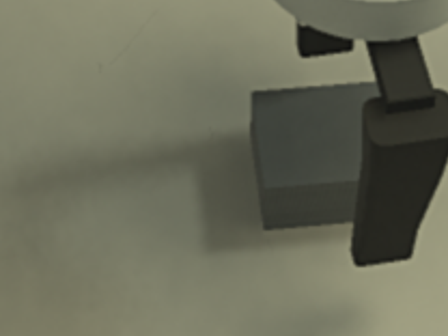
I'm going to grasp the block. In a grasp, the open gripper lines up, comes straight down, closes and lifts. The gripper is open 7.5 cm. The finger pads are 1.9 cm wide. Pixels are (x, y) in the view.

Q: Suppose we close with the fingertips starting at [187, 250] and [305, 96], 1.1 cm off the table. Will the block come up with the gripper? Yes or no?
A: No
